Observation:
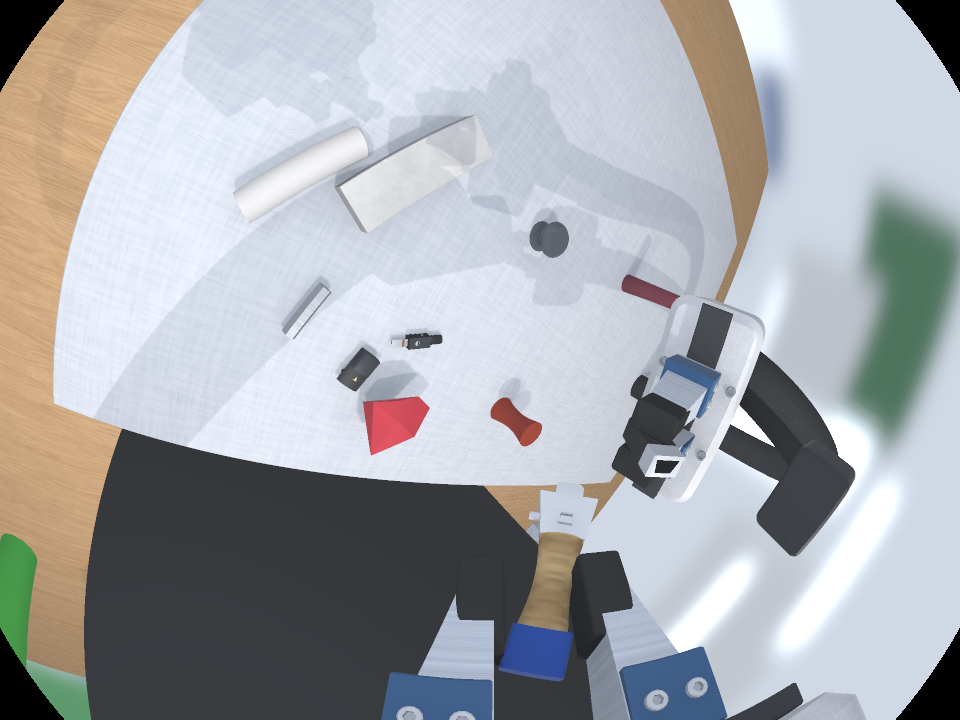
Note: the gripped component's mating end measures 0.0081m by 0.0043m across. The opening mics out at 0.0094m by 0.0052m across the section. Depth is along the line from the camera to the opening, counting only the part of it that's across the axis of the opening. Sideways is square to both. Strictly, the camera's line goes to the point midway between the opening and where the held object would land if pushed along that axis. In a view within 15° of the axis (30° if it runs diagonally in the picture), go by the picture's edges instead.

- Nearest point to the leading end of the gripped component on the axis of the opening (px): (667, 470)
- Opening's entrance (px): (665, 467)
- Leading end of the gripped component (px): (570, 486)

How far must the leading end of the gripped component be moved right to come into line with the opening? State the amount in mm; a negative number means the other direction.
+30
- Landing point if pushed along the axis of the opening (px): (569, 482)

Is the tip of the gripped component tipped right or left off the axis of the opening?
Right
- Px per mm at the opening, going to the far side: 2.0

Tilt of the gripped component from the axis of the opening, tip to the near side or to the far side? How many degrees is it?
Near side, 1°
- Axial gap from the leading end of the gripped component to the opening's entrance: 2 mm

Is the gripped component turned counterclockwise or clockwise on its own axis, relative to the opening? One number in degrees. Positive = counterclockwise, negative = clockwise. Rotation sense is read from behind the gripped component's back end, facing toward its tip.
+9

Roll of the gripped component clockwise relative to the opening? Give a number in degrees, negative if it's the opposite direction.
-9
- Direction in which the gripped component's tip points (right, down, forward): [0.29, -0.50, 0.81]
